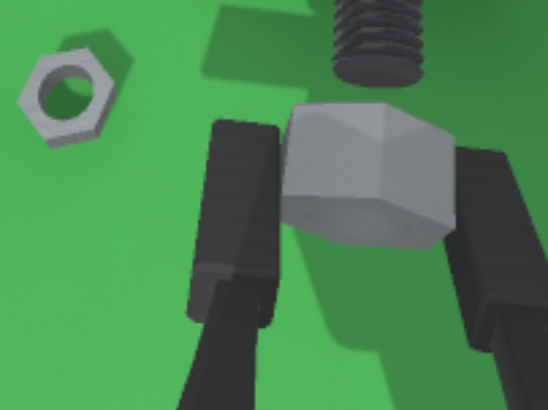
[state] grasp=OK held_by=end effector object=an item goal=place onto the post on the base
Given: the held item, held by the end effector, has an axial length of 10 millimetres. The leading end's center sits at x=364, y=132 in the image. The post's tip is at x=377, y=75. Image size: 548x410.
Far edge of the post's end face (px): x=377, y=89
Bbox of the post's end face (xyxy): [332, 60, 423, 89]
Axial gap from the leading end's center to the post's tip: 6.6 mm

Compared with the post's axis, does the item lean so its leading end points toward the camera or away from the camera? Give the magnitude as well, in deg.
Away, 6°

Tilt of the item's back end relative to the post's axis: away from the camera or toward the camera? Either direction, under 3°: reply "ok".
Toward

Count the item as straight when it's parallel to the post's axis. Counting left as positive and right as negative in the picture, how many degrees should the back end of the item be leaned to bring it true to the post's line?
-3°

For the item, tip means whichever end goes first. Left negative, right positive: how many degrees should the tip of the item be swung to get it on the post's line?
-3°

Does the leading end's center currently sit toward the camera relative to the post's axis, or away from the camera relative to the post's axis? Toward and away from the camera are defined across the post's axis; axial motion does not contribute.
Away

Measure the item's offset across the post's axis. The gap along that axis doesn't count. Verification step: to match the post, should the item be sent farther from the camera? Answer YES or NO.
NO
